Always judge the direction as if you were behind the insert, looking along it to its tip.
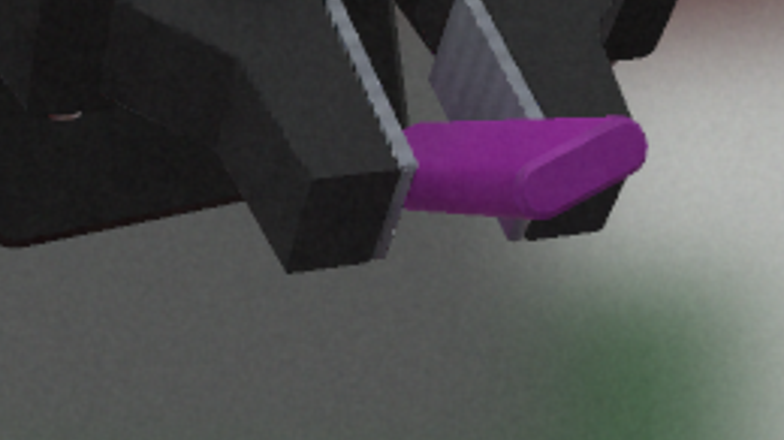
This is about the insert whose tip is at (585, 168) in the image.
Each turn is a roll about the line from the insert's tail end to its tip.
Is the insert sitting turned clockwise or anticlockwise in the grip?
clockwise
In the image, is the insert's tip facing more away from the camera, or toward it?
toward
